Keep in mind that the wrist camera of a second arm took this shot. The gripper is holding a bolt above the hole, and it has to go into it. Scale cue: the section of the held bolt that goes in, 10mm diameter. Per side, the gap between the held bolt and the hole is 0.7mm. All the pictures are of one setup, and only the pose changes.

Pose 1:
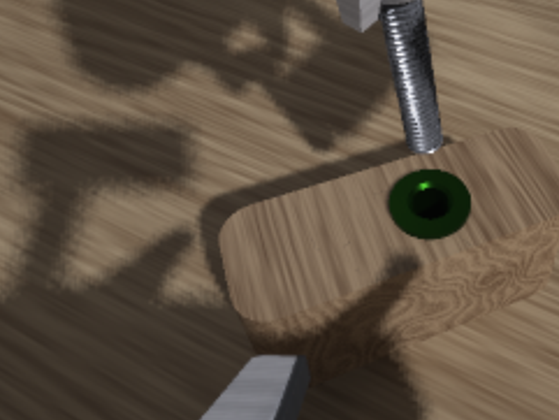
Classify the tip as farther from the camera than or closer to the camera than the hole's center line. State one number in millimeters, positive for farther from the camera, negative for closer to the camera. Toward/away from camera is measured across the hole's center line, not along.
0
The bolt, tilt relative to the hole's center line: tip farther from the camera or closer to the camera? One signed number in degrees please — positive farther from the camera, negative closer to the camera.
-2

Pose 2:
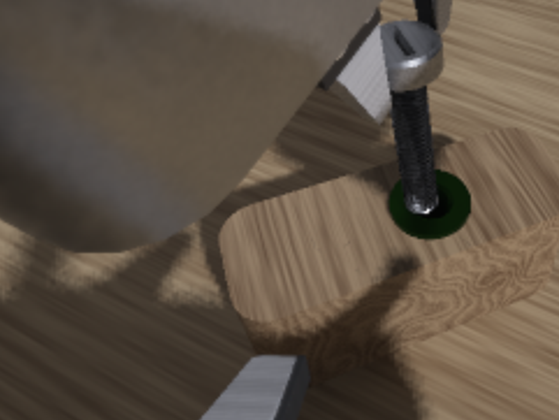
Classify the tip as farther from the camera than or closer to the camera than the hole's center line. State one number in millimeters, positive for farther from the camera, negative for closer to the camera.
-2
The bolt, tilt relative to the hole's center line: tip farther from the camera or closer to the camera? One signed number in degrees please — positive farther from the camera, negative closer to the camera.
-4

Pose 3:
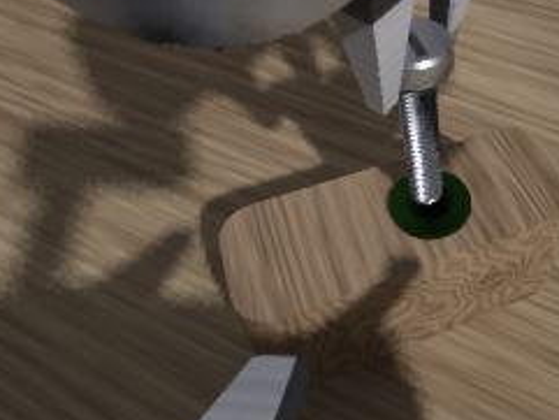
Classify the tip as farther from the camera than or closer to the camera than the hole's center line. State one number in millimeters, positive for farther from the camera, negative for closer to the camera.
2
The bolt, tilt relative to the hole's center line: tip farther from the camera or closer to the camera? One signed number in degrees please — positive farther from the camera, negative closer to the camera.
-1

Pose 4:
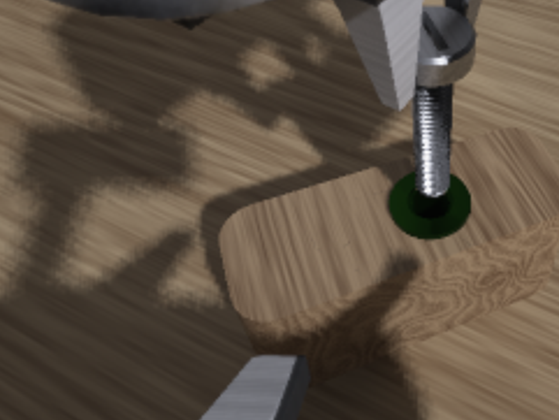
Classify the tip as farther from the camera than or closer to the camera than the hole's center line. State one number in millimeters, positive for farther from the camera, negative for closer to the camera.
-2
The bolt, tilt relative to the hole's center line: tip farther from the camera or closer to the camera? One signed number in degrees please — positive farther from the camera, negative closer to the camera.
3

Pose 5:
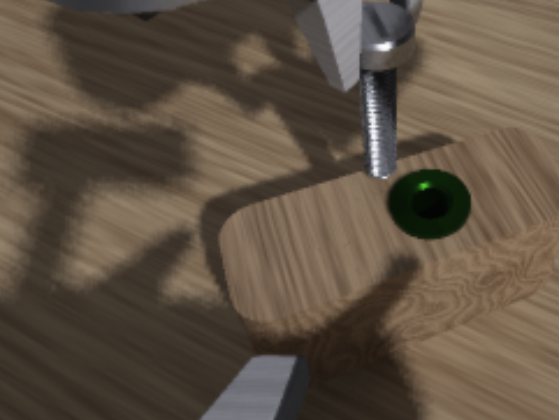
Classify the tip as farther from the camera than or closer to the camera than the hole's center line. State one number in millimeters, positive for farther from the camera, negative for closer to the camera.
13
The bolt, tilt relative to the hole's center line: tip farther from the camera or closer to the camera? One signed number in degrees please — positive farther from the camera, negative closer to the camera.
1

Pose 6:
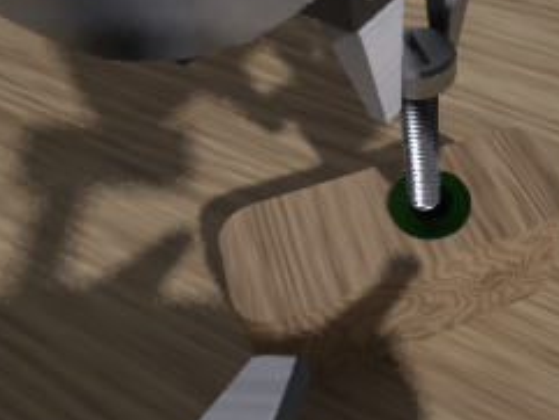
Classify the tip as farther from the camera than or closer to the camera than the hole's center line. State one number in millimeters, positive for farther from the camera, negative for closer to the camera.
1
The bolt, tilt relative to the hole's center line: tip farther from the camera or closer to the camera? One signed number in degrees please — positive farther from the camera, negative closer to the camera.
-1

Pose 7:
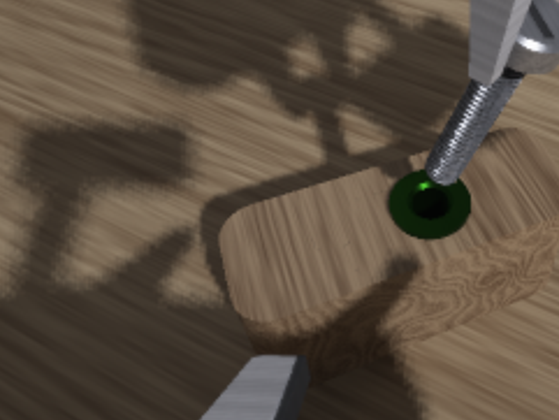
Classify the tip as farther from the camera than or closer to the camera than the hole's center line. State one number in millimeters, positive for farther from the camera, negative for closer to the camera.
-7
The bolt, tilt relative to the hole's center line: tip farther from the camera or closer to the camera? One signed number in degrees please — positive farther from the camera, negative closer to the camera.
4

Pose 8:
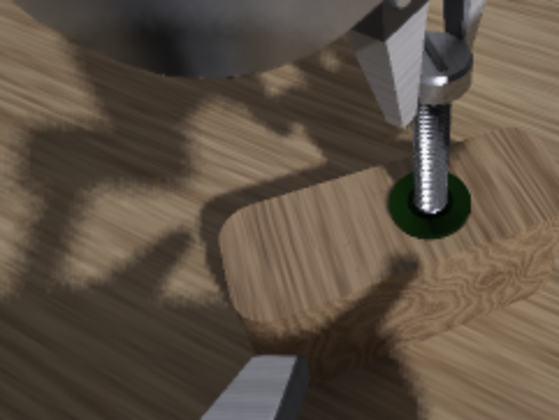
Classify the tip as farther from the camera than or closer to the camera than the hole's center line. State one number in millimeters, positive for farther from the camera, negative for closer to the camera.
0
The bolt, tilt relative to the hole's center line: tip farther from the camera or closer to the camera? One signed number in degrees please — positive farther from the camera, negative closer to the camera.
0
